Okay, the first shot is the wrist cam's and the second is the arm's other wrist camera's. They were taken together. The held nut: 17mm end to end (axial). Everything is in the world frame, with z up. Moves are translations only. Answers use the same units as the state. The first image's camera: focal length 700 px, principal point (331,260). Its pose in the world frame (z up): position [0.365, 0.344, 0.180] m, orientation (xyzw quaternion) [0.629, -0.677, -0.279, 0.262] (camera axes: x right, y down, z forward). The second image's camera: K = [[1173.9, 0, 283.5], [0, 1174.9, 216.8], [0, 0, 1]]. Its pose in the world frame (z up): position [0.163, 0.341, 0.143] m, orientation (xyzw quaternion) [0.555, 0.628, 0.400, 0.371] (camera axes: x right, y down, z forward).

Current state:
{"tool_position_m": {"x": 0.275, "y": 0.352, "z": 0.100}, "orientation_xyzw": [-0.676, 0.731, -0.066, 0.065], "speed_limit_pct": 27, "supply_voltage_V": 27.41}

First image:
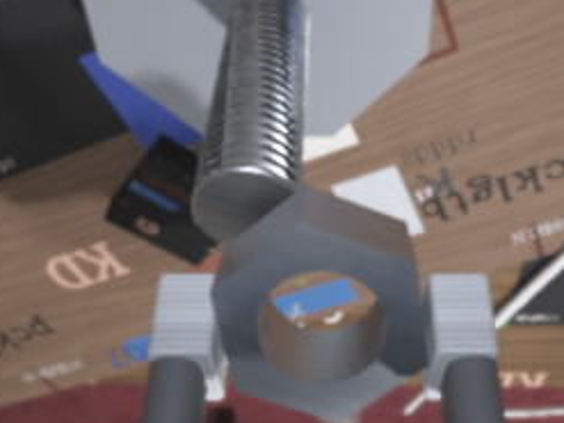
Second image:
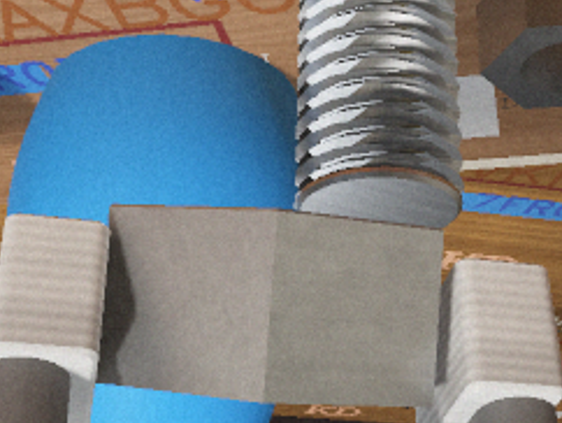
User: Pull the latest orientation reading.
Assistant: [-0.676, 0.731, -0.066, 0.065]
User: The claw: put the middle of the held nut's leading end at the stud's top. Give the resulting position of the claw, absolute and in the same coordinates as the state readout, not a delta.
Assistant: {"x": 0.286, "y": 0.365, "z": 0.093}
